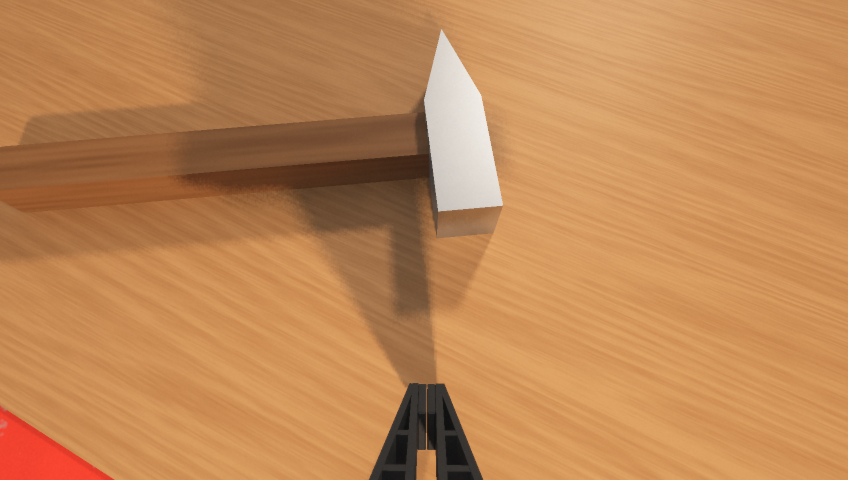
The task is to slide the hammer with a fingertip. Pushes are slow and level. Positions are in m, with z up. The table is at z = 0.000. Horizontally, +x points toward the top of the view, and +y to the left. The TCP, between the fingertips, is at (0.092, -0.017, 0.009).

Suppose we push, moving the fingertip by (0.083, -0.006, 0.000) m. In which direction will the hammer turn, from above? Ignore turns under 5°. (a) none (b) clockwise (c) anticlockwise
c

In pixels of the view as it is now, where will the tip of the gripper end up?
(443, 166)

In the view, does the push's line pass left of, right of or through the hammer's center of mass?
Right of it
